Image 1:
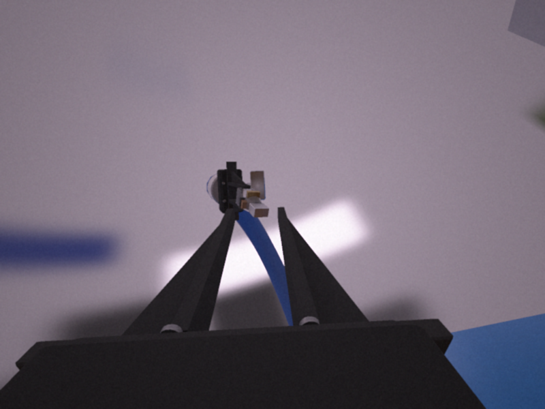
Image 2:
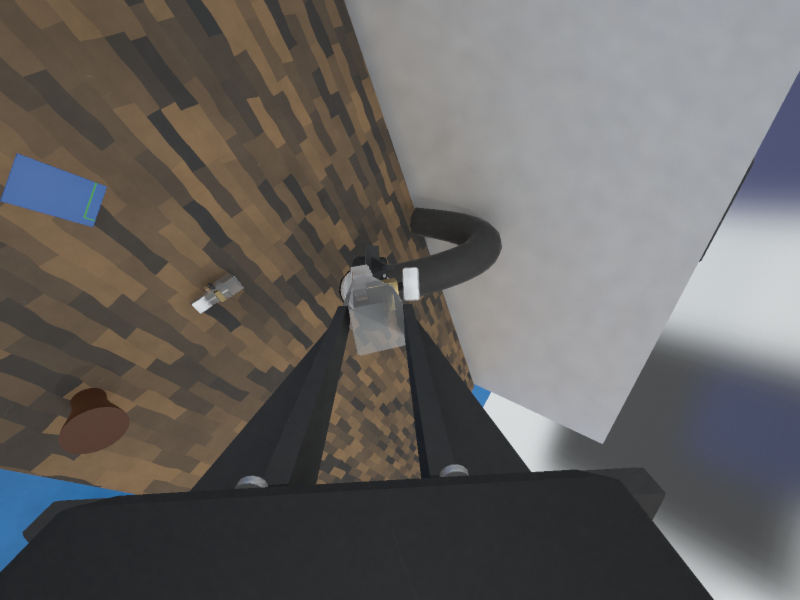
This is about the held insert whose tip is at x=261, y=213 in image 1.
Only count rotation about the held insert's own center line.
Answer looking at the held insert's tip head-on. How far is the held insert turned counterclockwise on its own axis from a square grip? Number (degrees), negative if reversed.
-5
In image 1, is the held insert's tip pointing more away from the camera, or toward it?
toward
